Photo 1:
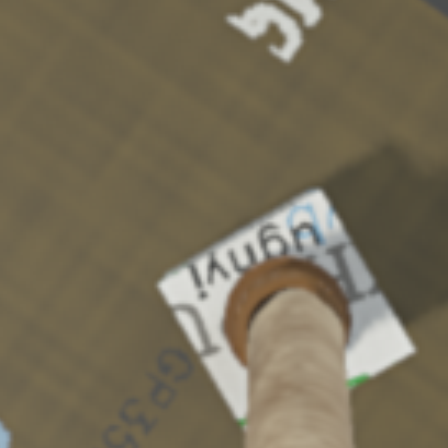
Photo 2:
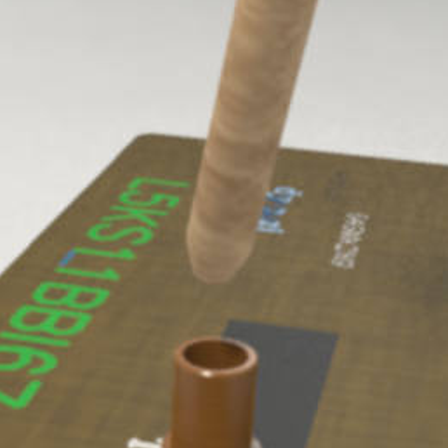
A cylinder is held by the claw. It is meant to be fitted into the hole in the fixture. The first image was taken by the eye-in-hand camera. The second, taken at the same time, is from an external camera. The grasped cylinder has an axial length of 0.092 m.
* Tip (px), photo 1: (295, 315)
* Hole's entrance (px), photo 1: (291, 332)
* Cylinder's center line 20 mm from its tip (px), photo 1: (297, 381)
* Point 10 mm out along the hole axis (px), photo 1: (293, 338)
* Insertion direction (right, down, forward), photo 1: [0.00, -0.03, 1.00]
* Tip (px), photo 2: (212, 269)
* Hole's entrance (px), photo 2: (215, 354)
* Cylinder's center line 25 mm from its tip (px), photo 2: (235, 172)
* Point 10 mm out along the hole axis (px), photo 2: (218, 309)
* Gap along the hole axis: 16.9 mm
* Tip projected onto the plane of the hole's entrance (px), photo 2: (208, 346)
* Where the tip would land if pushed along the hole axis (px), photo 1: (291, 306)

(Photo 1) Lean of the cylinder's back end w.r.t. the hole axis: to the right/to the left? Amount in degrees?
Left, 1 degree

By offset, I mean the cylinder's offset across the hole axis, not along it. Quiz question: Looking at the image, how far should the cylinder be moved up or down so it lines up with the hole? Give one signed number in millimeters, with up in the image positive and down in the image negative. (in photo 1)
-3.9 mm

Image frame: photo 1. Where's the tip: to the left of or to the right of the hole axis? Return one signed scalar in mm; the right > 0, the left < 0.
+0.1

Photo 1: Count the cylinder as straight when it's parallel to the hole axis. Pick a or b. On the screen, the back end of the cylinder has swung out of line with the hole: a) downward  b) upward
a

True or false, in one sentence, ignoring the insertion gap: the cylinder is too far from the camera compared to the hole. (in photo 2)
True, it is too far from the camera.

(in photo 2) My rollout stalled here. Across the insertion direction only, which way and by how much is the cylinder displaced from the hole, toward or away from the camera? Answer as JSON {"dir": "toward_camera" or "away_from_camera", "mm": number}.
{"dir": "away_from_camera", "mm": 3.6}
